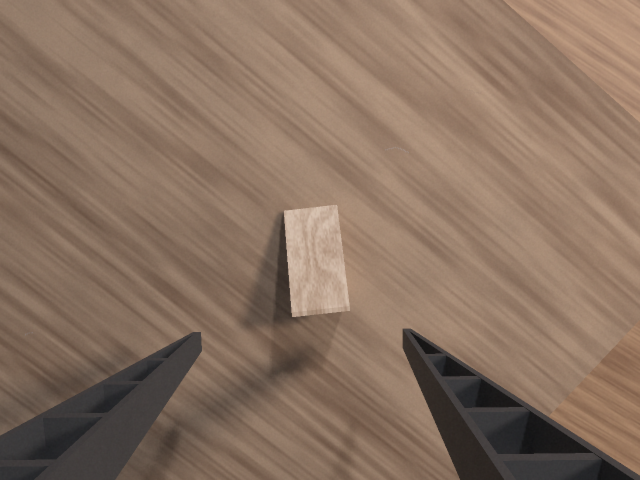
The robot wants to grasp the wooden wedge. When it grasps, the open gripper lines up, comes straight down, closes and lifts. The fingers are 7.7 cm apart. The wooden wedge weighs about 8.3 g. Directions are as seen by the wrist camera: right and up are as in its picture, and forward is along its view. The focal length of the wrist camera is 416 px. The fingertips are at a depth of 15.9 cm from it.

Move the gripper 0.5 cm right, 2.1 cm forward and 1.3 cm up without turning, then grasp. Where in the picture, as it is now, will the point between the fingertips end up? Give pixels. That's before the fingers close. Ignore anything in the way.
[314, 298]

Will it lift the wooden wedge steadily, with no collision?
Yes

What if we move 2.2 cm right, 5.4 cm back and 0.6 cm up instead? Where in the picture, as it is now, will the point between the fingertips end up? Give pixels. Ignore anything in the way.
[377, 369]

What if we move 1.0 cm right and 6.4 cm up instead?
[328, 172]

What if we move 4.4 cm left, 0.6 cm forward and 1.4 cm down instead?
[192, 371]

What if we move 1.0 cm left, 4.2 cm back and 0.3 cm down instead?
[261, 385]

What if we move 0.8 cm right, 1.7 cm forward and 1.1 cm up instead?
[321, 303]

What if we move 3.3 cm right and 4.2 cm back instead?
[413, 376]
